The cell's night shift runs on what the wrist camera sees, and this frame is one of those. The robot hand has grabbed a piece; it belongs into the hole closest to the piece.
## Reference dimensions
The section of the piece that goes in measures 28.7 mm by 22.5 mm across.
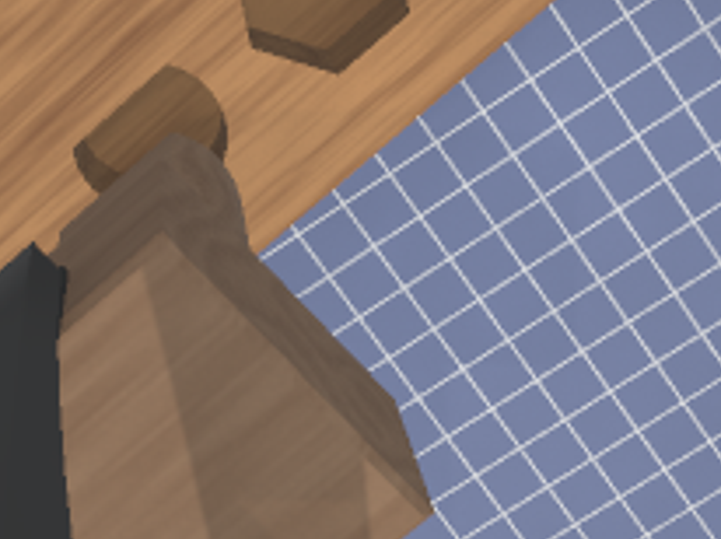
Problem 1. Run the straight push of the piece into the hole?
Yes. It's lined up and straight, so guide it straight in.

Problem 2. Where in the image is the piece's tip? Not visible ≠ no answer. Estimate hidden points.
[151, 215]

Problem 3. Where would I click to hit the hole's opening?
[149, 138]

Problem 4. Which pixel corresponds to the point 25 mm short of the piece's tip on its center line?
[150, 274]

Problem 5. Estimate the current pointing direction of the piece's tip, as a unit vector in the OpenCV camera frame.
[0.00, -0.23, 0.97]

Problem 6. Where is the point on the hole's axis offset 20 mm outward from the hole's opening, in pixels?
[149, 171]

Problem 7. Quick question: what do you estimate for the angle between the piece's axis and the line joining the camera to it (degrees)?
19

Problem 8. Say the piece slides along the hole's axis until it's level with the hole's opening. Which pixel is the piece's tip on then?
[150, 138]

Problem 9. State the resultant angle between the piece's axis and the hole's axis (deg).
0
